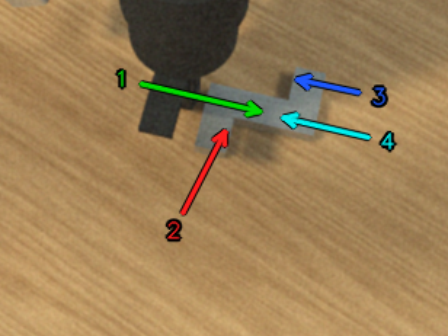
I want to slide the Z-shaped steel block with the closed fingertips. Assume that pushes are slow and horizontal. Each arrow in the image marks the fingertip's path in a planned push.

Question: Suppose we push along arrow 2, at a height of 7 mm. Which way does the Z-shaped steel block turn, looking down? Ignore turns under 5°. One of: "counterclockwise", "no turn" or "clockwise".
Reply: clockwise

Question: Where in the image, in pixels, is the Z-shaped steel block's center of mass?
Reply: [260, 112]

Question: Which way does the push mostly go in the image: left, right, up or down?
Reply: up

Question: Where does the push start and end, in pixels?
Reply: From [183, 212] to [224, 132]
